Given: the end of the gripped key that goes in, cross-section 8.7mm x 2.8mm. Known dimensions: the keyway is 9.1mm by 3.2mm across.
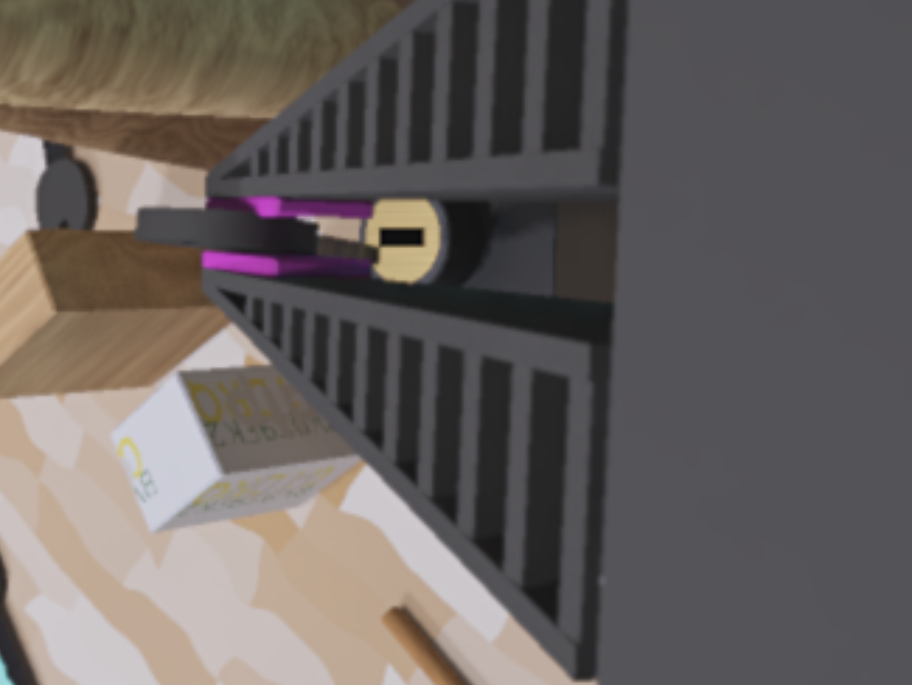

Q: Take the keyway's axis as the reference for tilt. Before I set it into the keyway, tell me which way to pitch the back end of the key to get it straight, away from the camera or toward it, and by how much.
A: Away from the camera by 13°

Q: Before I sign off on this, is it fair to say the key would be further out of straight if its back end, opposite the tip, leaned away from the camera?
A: No

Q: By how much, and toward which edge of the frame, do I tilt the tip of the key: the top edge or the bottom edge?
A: 4° toward the top edge

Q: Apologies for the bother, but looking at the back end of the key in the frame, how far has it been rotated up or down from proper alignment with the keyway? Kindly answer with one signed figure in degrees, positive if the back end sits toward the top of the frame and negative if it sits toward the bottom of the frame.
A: +4°

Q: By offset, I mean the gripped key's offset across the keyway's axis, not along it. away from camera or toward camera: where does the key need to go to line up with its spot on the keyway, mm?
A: away from camera, 7.3 mm

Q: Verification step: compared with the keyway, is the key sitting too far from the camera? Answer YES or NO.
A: NO

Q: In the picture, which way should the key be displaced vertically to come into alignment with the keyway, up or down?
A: Up
